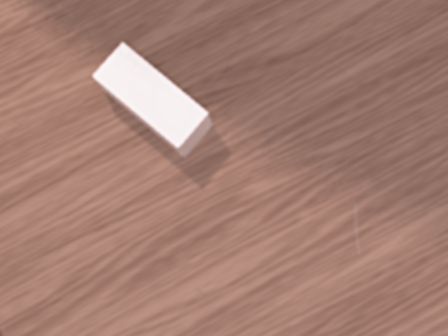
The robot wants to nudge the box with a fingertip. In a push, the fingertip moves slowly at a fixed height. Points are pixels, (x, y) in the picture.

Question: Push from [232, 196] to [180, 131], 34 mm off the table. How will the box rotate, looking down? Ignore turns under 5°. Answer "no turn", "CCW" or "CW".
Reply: no turn
